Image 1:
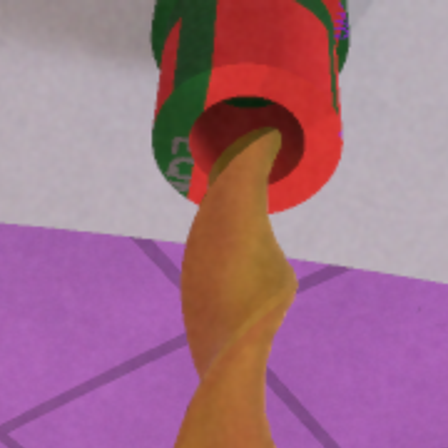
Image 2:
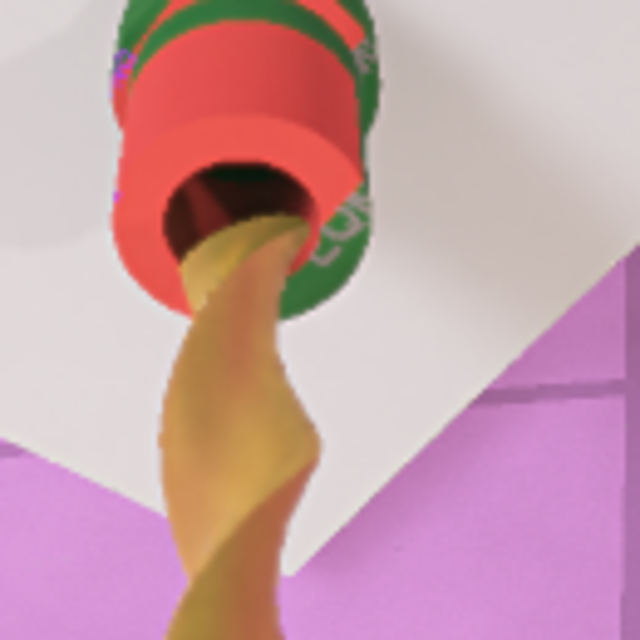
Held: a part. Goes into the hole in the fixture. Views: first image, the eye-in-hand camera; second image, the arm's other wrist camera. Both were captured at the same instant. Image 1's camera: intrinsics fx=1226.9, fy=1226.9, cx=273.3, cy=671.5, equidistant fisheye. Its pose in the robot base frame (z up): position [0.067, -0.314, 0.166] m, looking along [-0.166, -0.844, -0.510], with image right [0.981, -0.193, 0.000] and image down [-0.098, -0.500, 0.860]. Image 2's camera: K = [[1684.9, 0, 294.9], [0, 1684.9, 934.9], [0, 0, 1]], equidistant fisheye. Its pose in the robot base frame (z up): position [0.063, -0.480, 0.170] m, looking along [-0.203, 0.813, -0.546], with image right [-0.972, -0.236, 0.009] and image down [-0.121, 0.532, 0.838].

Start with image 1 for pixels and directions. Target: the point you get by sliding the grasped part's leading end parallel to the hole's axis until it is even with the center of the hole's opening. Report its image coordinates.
[244, 143]

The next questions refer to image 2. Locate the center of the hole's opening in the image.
[241, 225]

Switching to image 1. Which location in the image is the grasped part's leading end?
[243, 162]

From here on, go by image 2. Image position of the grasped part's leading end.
[244, 250]

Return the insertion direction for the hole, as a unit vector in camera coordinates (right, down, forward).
[-0.01, -0.84, 0.55]

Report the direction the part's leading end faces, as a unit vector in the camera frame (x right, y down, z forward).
[-0.01, -0.84, 0.54]

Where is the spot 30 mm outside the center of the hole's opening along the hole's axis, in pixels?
[235, 436]

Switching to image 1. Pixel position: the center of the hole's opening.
[247, 143]

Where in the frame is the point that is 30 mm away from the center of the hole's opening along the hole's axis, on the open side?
[242, 305]

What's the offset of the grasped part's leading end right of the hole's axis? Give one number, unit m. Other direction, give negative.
-0.0004

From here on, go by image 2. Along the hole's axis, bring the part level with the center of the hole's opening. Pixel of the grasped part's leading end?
[245, 226]

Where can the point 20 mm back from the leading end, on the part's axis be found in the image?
[242, 390]

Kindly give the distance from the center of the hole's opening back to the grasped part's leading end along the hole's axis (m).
0.0040

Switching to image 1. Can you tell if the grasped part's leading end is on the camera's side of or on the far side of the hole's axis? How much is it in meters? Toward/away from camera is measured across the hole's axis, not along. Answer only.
0.0000 m

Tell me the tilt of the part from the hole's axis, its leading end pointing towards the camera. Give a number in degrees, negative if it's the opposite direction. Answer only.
0
